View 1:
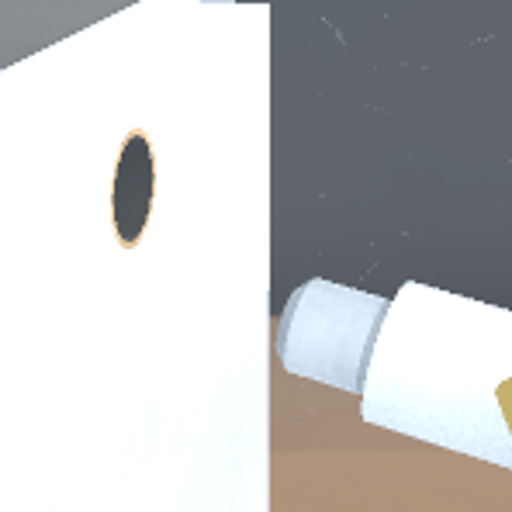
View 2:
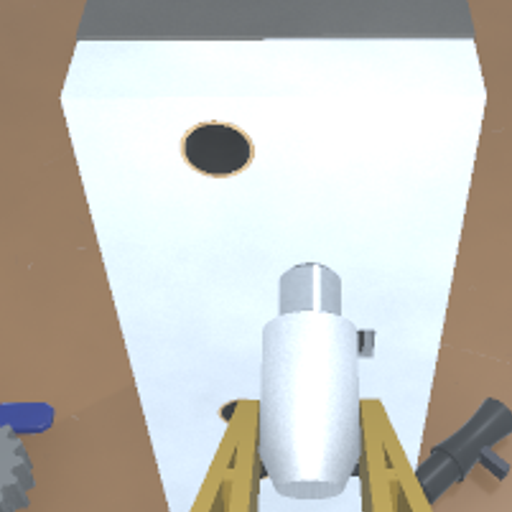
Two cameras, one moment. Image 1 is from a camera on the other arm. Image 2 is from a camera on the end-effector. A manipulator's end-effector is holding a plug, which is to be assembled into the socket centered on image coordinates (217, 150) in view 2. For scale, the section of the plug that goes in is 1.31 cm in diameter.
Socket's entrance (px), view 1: (133, 188)
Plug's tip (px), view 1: (288, 320)
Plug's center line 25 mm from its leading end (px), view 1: (469, 376)
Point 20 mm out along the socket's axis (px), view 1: (285, 202)
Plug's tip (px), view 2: (310, 273)
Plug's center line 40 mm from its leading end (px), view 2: (309, 456)
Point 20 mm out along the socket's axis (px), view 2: (210, 219)
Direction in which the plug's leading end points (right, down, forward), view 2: [0.01, -0.86, 0.51]
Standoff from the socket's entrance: 14.3 mm
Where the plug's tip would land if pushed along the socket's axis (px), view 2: (309, 225)
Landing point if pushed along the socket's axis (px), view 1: (188, 309)

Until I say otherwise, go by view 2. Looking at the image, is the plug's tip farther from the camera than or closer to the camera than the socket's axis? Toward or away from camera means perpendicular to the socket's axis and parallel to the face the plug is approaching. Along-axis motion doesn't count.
Farther

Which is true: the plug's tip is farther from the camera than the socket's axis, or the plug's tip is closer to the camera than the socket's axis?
Farther

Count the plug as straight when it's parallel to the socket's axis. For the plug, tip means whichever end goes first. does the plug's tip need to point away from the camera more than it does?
yes

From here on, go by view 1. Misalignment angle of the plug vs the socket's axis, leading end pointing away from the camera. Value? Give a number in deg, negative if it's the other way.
-3.2

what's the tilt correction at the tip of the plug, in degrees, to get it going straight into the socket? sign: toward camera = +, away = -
-3.2°
